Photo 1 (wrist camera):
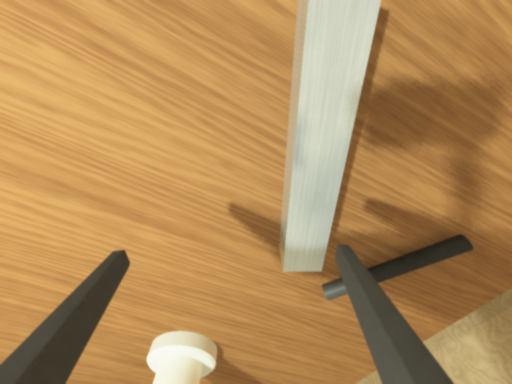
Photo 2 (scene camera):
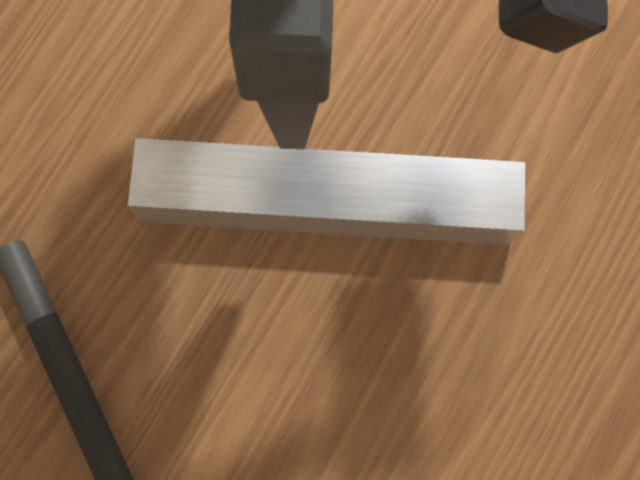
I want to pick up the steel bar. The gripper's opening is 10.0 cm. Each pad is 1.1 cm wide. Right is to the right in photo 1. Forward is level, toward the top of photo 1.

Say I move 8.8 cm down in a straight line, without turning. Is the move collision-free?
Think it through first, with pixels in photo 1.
Path of the gripper's tip: (231, 253) to (240, 174)
Height above the table: 8.5 cm to -0.4 cm
After 5.4 cm, a finger hits the steel bar at (310, 199).
Answer: No
